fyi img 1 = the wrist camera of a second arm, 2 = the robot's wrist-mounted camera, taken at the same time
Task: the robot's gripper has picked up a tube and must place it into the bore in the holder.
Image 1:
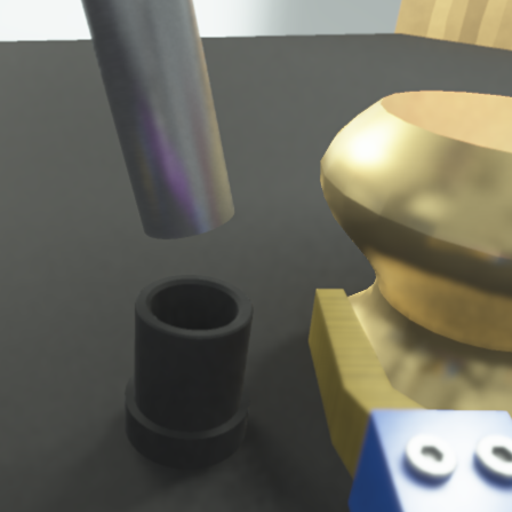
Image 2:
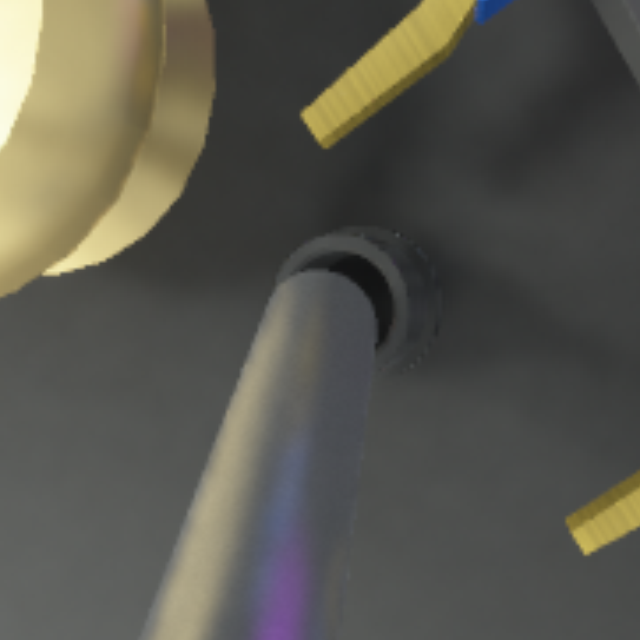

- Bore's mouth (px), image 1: (194,302)
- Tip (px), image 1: (189,219)
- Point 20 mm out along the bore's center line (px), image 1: (201,212)
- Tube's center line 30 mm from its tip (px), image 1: (150,55)
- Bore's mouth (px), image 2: (340,308)
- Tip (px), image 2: (320,327)
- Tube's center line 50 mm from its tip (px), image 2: (290,450)
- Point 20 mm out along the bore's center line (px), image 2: (316,310)
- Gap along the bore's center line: 18 mm
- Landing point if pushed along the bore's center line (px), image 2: (341,324)
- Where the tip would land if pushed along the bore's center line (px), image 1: (184,298)
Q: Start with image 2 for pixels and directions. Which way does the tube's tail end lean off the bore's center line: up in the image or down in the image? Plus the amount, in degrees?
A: Down, 15.1°
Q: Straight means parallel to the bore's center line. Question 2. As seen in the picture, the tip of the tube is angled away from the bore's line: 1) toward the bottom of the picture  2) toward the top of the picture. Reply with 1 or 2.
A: 2
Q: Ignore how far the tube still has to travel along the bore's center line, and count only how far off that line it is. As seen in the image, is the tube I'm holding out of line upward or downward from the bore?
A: downward
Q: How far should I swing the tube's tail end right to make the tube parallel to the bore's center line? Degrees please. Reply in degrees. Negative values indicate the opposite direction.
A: -6.3
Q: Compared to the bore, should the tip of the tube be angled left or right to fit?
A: Right.
